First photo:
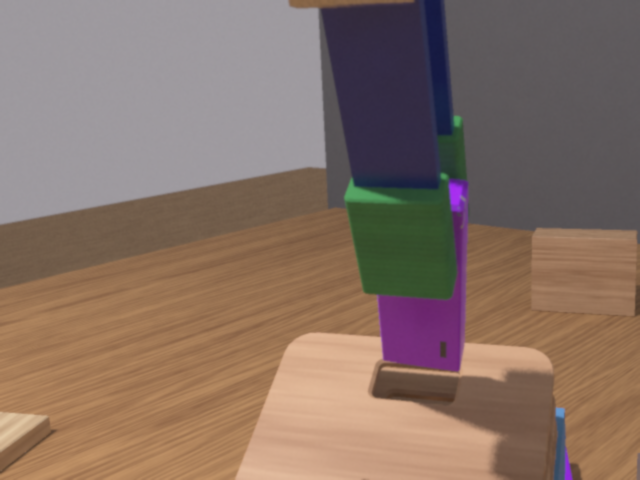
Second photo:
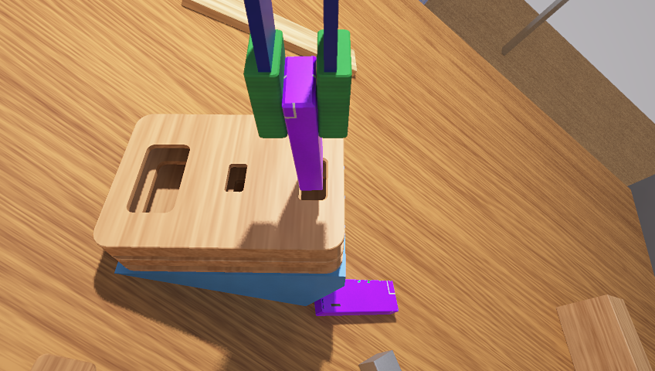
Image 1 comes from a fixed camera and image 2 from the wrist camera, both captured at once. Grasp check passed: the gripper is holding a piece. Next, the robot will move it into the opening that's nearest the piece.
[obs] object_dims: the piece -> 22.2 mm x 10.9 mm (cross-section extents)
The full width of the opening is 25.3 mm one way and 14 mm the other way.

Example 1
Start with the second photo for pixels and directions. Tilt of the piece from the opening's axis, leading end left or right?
right

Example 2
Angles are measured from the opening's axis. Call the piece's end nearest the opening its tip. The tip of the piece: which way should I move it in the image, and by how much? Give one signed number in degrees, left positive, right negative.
2°

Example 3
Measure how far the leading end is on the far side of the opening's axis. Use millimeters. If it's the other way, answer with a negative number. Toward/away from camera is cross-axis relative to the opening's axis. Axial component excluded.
-4.4

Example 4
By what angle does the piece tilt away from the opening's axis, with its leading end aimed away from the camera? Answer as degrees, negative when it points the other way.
+7

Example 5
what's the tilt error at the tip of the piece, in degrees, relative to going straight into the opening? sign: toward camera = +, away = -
-7°
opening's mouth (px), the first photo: [415, 380]
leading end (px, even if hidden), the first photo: [423, 353]
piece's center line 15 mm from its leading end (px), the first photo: [422, 320]
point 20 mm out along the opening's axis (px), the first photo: [405, 336]
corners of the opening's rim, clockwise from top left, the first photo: [379, 359], [460, 366], [453, 403], [369, 395]
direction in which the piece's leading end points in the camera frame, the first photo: [0.10, 0.71, 0.70]
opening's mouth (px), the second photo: [312, 178]
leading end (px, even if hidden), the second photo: [311, 170]
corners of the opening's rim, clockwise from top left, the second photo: [300, 158], [326, 159], [325, 199], [297, 199]
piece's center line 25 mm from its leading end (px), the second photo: [307, 142]
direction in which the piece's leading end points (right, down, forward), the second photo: [0.03, 0.45, 0.89]
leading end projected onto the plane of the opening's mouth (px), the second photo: [312, 185]
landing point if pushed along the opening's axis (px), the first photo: [429, 381]

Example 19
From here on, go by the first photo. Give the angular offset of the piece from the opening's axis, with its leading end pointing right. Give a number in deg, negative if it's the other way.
-6

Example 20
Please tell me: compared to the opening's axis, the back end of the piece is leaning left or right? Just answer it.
right
